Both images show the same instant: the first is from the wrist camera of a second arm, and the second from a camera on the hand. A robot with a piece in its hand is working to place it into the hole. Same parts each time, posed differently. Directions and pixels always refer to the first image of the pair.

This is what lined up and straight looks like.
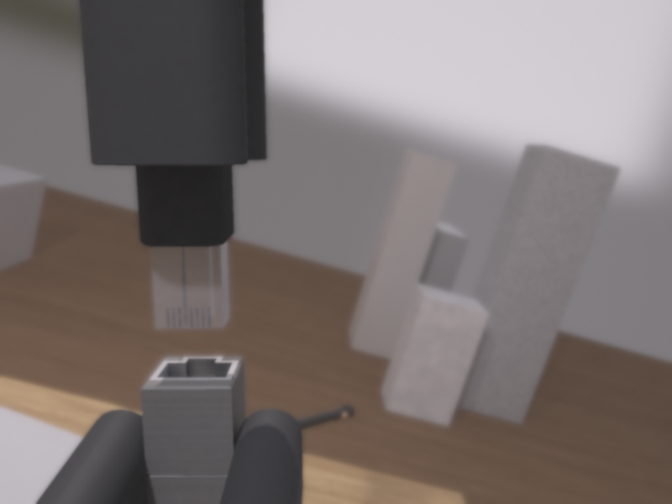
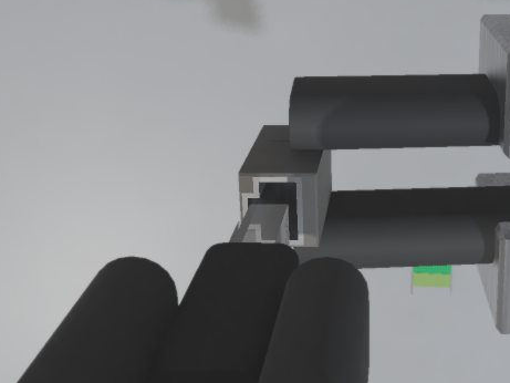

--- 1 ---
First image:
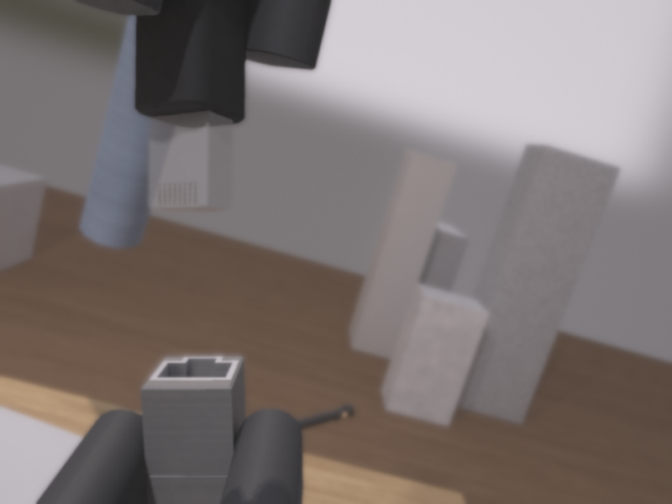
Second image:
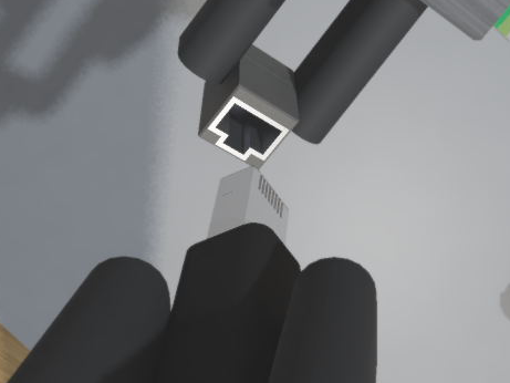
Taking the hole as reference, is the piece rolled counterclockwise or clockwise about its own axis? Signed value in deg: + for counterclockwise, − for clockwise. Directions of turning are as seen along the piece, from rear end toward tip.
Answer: -24
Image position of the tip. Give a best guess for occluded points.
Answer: [190, 209]
